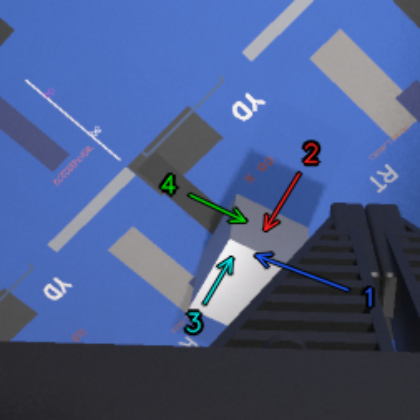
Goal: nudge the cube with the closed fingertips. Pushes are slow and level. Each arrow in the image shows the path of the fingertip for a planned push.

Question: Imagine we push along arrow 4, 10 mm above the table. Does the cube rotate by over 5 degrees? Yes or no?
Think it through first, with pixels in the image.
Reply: The push goes from (189, 194) to (244, 220).
In the image, it goes mostly right.
The center of mass is at (252, 265). Projected to the push's height, it's at (253, 252).
The push's line passes above the center of mass.
Pushing right, above the center of mass, turns it clockwise.
Answer: Yes
